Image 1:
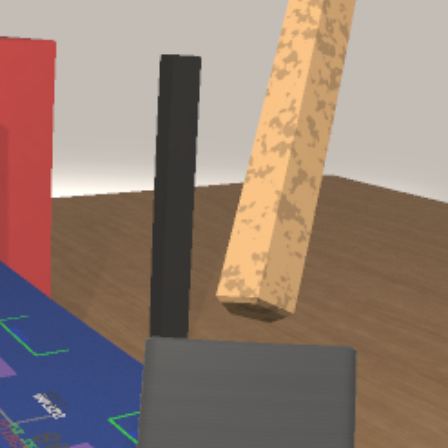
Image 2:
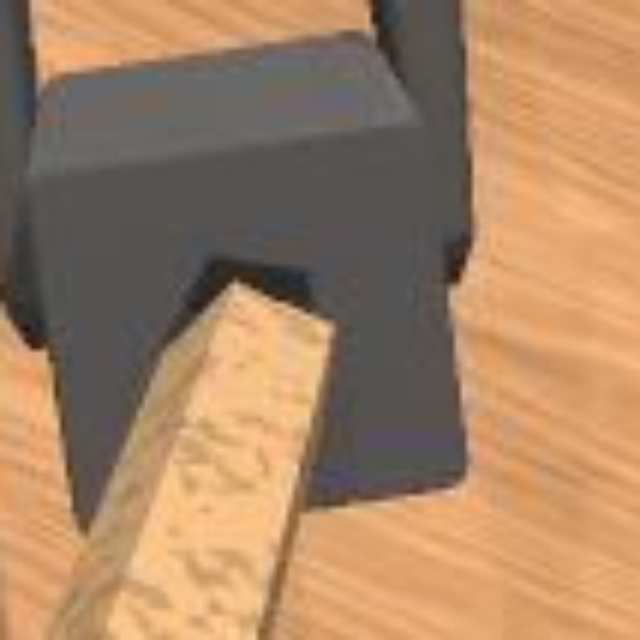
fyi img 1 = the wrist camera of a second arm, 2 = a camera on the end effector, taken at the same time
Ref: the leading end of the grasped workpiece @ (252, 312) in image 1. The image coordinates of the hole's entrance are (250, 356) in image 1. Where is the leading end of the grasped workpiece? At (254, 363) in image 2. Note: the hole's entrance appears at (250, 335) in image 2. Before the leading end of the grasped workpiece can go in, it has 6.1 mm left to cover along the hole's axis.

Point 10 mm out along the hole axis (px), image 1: (254, 284)
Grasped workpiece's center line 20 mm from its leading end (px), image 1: (282, 180)
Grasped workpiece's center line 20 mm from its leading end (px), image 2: (213, 495)
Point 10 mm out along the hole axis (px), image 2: (258, 381)
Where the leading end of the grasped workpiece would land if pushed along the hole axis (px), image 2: (250, 335)
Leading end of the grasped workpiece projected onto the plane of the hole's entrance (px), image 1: (250, 356)

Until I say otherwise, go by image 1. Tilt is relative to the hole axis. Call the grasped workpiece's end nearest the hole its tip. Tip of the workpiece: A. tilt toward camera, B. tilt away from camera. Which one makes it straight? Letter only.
B

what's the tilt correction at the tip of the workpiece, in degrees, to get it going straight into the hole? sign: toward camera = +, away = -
-3.2°

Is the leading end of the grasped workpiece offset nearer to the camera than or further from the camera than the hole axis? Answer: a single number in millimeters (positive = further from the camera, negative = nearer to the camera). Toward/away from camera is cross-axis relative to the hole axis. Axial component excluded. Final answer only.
0.0

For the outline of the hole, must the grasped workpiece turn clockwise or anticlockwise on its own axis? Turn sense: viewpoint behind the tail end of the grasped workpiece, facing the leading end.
Anticlockwise
